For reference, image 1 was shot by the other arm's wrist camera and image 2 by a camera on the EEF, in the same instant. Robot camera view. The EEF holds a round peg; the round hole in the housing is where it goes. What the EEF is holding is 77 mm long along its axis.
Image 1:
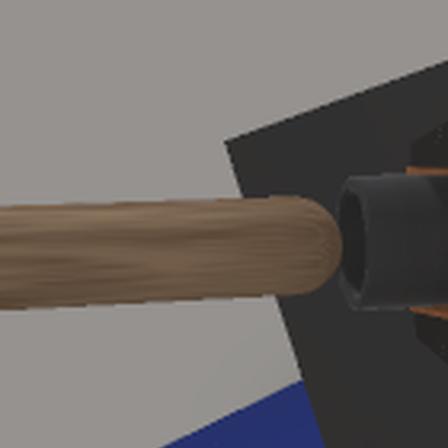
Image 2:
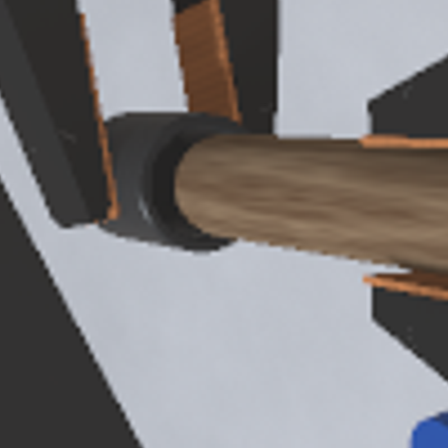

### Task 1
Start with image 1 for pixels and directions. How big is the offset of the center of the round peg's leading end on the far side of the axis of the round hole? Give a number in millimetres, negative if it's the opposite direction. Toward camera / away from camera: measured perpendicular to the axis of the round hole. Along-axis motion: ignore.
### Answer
0
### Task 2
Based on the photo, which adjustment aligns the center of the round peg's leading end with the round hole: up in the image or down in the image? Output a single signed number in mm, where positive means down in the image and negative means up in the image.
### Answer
0
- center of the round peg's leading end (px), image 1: (339, 243)
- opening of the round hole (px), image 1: (351, 243)
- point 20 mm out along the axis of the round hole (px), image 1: (170, 251)
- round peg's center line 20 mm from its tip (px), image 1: (158, 251)
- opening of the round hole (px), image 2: (205, 182)
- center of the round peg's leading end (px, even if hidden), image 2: (209, 183)
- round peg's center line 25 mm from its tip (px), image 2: (301, 193)
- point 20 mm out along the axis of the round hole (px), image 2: (276, 190)
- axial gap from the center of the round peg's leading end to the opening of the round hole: 1 mm
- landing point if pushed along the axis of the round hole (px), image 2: (205, 182)
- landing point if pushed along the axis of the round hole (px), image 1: (351, 243)
